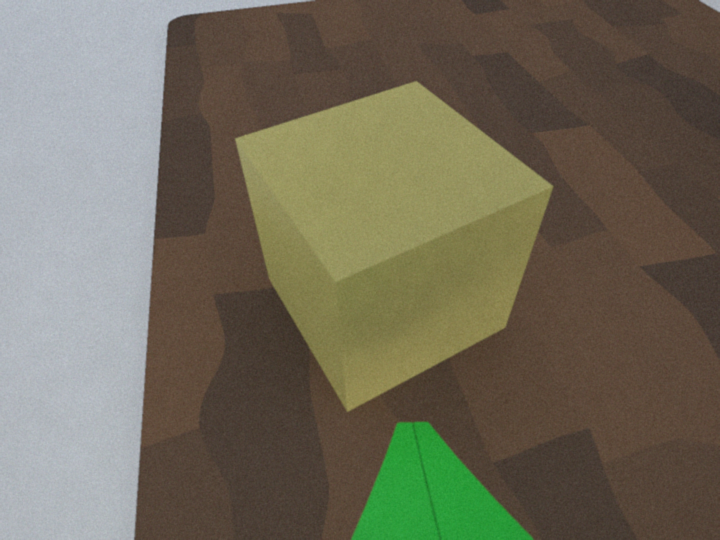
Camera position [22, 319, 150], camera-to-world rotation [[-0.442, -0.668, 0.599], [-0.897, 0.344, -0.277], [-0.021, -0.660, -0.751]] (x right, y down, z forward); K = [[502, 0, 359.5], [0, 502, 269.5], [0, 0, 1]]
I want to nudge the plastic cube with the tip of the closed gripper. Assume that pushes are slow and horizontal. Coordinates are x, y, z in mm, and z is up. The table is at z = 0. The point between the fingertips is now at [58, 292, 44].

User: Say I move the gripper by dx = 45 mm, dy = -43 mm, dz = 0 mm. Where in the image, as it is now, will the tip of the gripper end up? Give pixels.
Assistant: [460, 241]

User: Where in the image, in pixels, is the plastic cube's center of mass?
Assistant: [382, 241]

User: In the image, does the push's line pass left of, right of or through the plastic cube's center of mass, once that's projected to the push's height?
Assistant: Right of it

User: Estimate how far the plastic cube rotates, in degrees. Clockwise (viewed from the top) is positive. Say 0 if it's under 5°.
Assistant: -19

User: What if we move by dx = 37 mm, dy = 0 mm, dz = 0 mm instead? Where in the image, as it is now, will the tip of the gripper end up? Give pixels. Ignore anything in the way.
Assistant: [339, 314]
